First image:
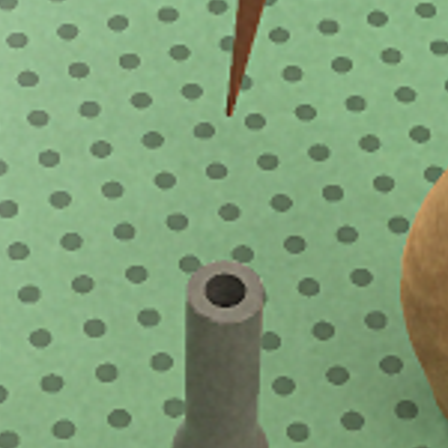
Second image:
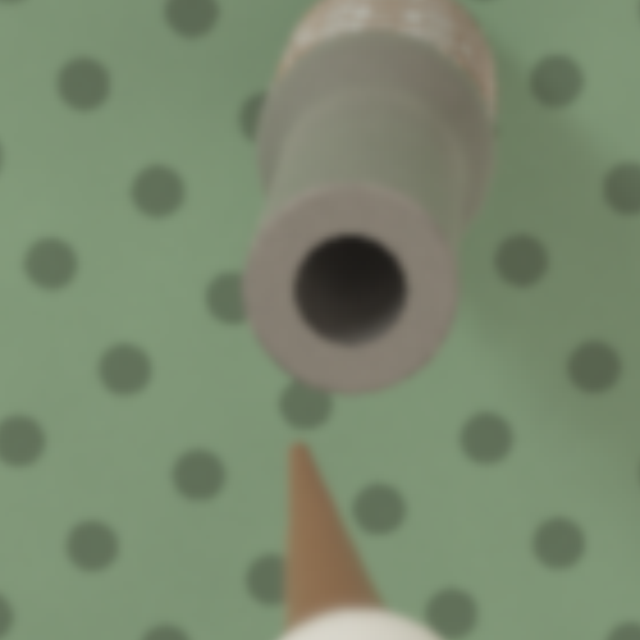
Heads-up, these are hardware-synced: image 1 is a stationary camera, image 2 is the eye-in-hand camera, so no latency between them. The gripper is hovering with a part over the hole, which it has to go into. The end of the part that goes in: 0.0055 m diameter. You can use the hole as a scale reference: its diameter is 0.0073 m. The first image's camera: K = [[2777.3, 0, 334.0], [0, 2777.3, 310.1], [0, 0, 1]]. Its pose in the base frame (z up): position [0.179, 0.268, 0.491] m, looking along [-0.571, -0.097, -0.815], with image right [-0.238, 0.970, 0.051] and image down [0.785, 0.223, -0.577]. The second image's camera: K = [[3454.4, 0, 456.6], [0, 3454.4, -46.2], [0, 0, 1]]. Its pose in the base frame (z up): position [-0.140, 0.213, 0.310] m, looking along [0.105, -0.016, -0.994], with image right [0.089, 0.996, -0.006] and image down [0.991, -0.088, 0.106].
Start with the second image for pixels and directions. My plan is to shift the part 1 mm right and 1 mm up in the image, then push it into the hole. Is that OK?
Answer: Not yet. That move goes the wrong way. Tilt the part's rear end 6° left, pivoting on its tip. Move the part 1 mm right and 1 mm down in the image. Then slide it straight in.
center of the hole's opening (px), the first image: [225, 290]
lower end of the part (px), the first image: [228, 114]
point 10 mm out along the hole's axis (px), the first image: [226, 256]
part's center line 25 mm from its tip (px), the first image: [248, 16]
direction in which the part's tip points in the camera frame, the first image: [-0.15, 0.55, 0.82]
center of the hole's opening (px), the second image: [350, 289]
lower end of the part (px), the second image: [299, 452]
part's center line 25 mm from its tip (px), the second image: [330, 596]
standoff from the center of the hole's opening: 47 mm
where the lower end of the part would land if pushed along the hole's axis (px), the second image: [337, 268]
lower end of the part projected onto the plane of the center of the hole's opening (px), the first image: [223, 283]
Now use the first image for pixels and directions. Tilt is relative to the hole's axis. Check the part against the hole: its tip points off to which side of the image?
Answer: Left
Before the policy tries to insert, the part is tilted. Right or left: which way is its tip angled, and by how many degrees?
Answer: Left, 6 degrees
